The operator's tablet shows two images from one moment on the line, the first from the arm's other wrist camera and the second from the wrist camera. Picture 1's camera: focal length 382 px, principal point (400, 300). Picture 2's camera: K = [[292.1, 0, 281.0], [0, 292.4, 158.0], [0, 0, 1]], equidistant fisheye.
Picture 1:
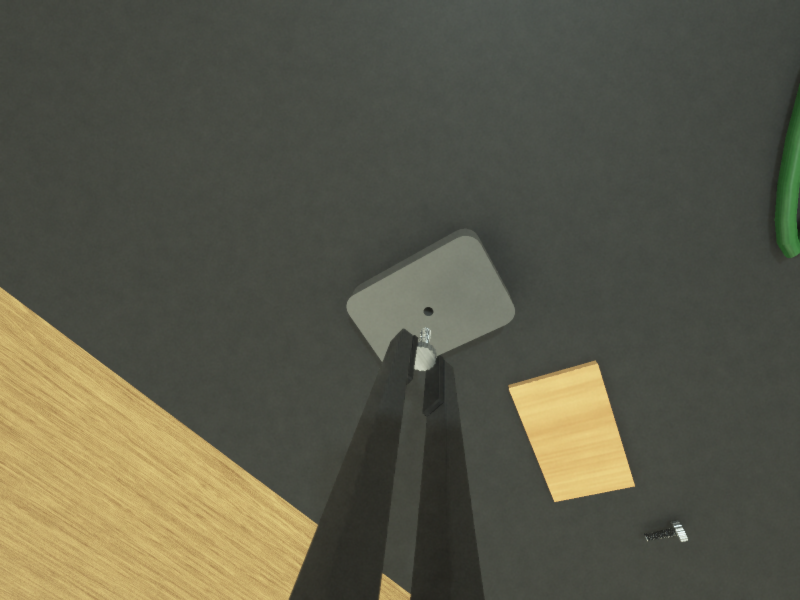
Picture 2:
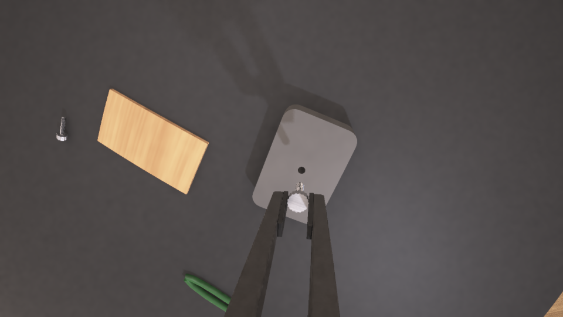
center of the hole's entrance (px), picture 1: (428, 311)
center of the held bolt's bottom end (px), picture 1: (426, 331)
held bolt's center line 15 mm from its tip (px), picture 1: (422, 353)
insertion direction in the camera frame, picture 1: [0.12, -0.39, 0.91]
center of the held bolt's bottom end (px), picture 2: (299, 185)
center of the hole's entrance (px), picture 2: (301, 170)
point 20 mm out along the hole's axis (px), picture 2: (299, 186)
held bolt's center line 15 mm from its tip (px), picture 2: (298, 199)
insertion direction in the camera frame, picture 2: [0.11, -0.37, 0.92]
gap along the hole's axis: 18.5 mm
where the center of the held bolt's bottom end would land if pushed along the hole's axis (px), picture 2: (301, 170)
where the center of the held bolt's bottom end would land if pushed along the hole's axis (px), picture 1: (428, 311)
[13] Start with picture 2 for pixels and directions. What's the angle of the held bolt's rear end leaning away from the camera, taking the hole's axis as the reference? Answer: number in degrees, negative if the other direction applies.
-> -2.1
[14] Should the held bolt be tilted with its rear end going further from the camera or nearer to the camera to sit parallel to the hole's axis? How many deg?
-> further, 2.1°
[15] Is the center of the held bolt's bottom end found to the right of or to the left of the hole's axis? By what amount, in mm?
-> right, 0.1 mm
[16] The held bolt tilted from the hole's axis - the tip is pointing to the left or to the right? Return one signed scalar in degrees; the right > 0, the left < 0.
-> 0.0
